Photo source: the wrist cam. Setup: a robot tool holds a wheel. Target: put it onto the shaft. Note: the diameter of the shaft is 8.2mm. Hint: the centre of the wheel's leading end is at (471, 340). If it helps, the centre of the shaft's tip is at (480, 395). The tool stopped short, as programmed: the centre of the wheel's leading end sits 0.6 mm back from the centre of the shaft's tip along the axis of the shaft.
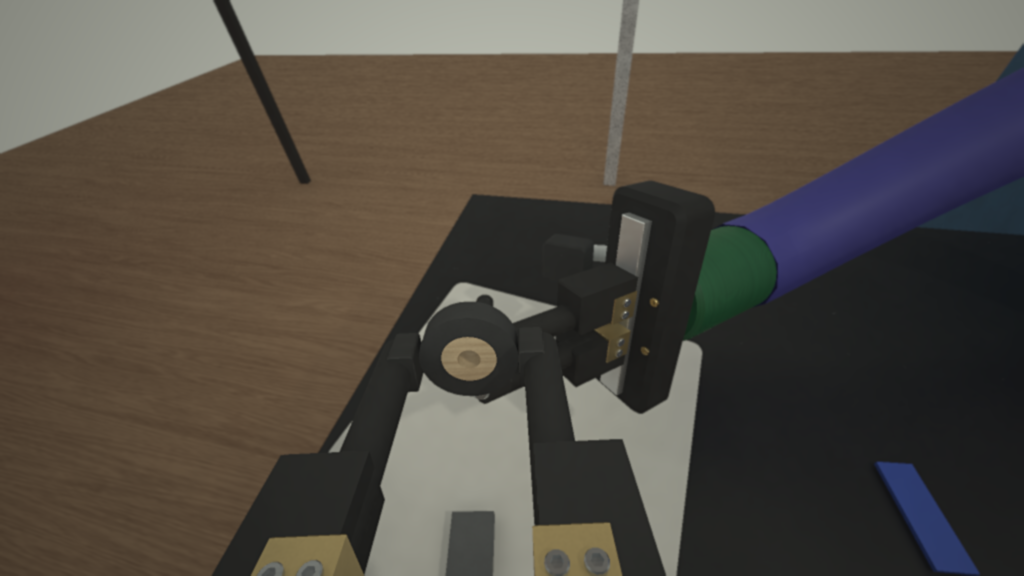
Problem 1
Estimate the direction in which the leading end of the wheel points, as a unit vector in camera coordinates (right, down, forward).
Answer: [-0.02, -0.49, 0.87]

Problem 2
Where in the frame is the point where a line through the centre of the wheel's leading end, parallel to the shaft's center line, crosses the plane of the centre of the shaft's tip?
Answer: (471, 339)

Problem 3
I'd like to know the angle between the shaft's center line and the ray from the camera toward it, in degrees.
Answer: 45.4 degrees

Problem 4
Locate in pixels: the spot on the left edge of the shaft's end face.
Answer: (475, 395)

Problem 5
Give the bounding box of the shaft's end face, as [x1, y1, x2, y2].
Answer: [475, 391, 485, 399]

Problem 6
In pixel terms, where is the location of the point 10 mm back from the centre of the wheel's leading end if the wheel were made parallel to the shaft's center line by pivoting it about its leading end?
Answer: (469, 355)

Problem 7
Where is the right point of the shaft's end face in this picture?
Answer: (485, 396)

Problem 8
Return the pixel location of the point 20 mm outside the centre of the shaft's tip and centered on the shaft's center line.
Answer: (478, 431)

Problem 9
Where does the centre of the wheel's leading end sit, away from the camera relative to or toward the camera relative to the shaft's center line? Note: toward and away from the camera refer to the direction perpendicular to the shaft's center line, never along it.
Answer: Toward

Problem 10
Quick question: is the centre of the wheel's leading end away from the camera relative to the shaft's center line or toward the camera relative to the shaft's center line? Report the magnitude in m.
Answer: Toward, 0.0325 m

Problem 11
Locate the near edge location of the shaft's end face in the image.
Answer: (480, 391)
